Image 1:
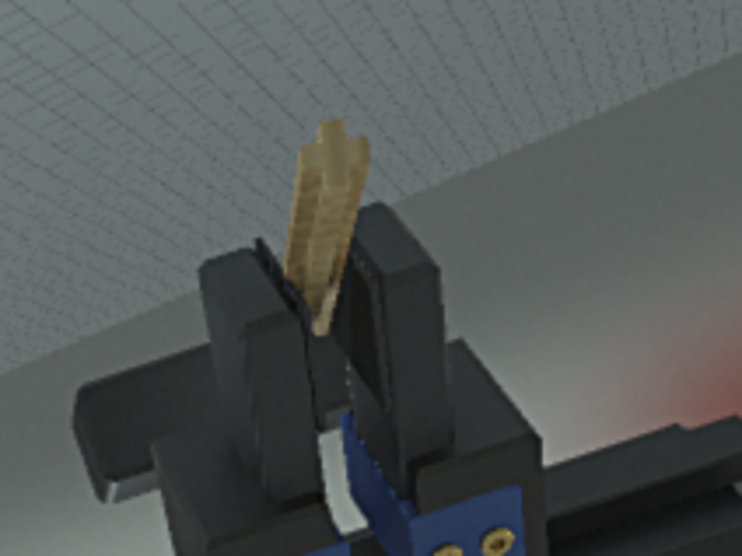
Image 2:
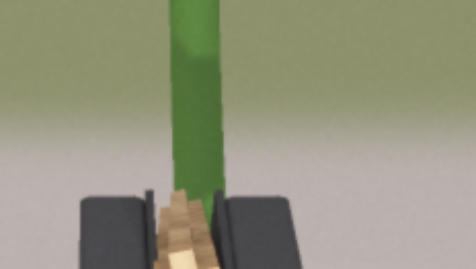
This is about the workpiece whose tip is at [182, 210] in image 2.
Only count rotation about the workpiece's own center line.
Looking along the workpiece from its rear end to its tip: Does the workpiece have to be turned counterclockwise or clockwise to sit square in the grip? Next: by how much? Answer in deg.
Clockwise, 12°
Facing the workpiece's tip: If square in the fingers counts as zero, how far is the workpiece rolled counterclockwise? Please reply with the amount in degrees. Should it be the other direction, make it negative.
-12
